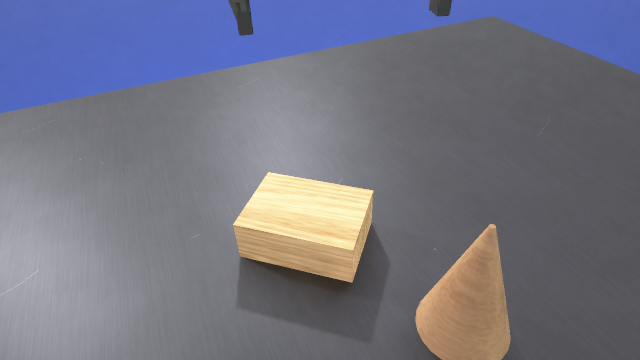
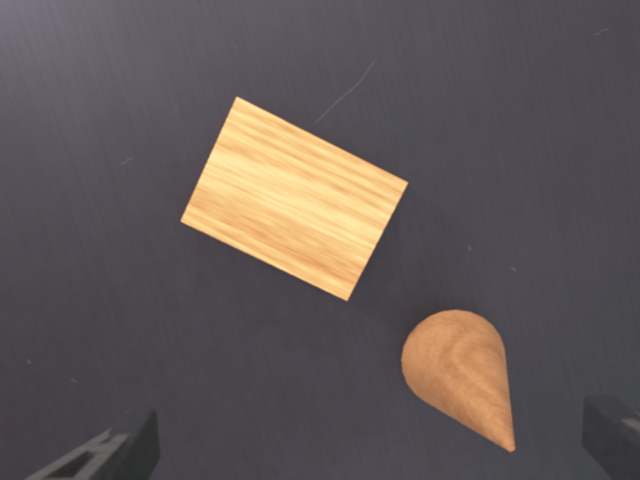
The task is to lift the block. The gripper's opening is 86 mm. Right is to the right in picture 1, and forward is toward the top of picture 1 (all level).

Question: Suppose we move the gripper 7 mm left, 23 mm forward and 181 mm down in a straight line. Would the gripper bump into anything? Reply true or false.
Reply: true
